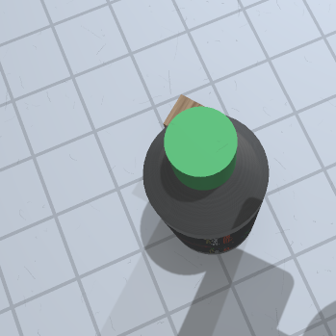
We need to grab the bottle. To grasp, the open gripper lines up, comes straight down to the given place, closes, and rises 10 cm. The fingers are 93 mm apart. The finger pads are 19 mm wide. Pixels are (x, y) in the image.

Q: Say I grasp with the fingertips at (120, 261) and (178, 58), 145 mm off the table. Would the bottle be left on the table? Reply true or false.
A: true
